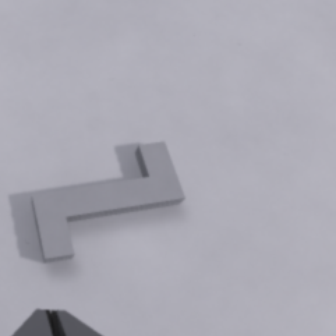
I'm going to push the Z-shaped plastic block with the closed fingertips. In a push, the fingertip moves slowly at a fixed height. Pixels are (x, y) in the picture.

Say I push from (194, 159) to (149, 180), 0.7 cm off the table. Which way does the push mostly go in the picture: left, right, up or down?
left

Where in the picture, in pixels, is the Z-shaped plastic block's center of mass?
(106, 199)

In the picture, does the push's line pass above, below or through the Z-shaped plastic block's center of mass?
Through it

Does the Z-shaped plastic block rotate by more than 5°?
No.
